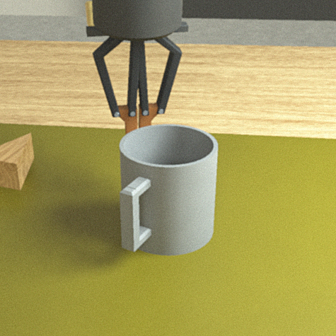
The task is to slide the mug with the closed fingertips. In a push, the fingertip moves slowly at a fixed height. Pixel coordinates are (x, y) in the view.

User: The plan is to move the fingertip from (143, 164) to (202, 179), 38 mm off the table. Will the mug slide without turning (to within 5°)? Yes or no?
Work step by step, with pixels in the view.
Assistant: In the view, it goes mostly right.
The center of mass is at (165, 197).
The push's line passes above the center of mass.
Pushing right, above the center of mass, turns it clockwise.
Answer: No
